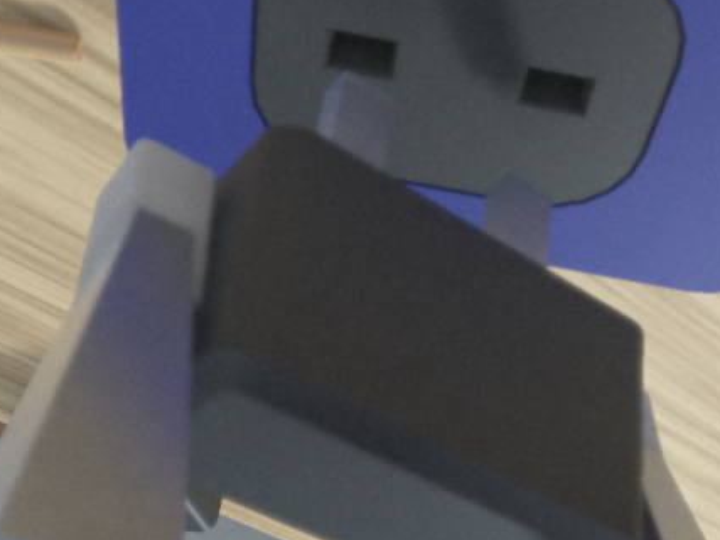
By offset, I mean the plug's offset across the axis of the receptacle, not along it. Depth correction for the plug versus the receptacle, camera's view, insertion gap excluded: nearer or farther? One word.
nearer

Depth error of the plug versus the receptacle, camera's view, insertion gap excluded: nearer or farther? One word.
farther

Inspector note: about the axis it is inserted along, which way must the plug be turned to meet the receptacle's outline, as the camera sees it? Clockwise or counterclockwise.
counterclockwise
